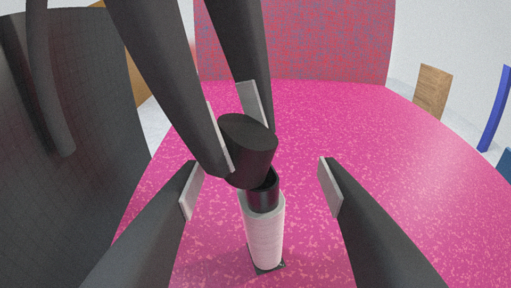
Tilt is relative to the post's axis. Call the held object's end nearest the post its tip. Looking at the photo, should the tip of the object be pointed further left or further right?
It should be pointed further right.

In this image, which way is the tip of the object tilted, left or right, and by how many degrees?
Left, 18 degrees

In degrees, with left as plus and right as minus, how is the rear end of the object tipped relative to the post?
-18°

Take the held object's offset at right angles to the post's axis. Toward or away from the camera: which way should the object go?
Toward the camera

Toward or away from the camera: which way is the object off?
Away from the camera

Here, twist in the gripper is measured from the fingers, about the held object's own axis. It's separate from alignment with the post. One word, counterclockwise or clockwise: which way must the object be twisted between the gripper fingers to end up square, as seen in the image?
counterclockwise

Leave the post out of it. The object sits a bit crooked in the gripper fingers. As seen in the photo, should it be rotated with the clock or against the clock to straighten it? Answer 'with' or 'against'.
against

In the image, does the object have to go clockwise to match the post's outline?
Yes.

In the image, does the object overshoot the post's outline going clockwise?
No.

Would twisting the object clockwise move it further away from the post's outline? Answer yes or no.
No

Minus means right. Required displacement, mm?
-11.2 mm
